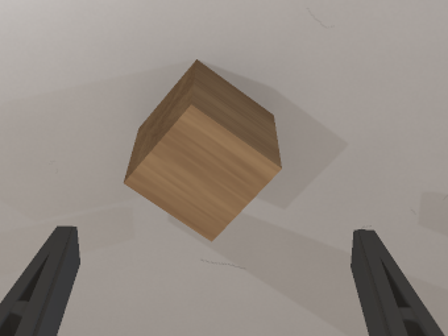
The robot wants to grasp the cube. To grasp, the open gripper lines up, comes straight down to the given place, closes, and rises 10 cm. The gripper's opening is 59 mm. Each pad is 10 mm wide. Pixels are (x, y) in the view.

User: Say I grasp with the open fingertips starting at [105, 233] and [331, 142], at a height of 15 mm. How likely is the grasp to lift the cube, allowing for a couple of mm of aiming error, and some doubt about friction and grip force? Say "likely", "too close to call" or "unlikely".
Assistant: too close to call
